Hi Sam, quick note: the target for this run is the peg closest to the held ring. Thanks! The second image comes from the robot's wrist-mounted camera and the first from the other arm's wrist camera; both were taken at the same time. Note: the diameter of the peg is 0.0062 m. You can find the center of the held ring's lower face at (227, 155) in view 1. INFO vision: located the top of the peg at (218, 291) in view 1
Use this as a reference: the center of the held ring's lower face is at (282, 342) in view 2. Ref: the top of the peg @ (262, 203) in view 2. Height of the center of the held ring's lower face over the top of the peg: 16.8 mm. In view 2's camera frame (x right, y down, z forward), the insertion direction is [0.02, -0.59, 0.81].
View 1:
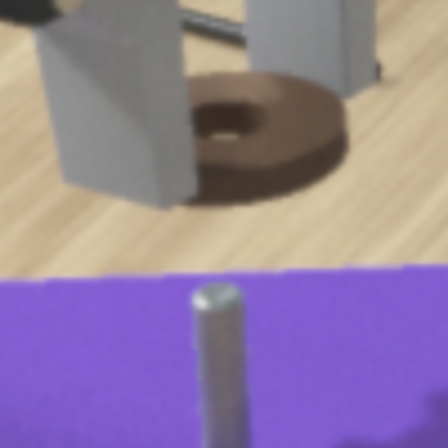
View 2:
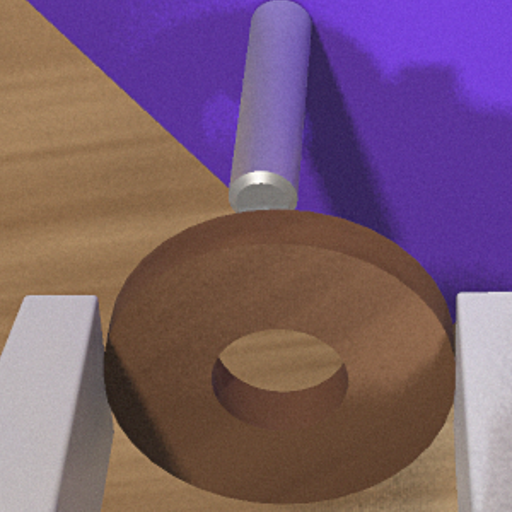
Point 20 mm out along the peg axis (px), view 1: (209, 138)
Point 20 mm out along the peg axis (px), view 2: (244, 369)
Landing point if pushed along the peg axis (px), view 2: (293, 206)
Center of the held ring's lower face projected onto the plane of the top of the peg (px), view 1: (234, 282)
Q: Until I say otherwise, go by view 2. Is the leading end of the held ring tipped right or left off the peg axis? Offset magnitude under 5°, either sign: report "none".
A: none
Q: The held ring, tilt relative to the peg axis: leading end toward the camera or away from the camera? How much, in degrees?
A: 3° away
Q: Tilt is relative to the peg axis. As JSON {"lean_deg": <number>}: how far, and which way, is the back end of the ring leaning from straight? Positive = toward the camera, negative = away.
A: {"lean_deg": 3}
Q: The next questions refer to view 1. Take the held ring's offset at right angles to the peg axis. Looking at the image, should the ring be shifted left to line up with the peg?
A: Yes
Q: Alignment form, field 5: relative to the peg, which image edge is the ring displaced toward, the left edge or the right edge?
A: Right edge
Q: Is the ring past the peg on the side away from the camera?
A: Yes
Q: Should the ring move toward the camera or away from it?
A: toward
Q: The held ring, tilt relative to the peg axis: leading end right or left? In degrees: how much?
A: 1° right
